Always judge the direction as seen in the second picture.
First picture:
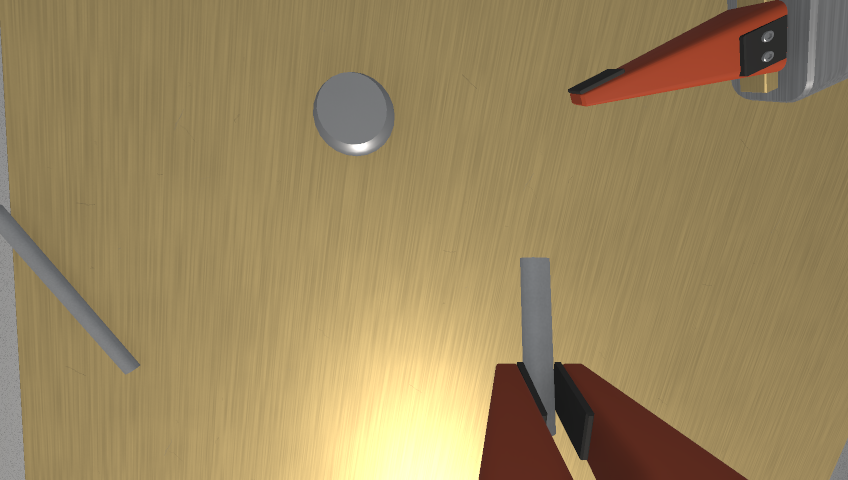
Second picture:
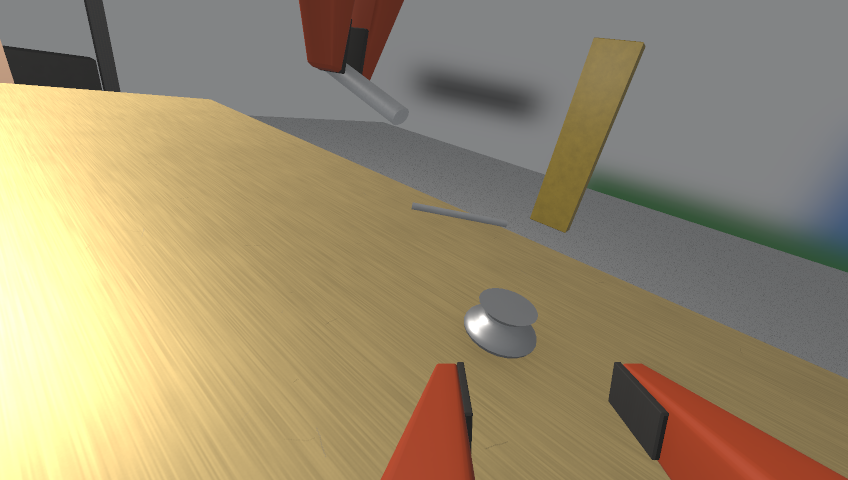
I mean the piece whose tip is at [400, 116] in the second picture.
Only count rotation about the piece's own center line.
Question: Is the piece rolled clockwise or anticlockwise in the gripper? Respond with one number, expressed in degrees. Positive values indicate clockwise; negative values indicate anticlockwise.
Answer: -24
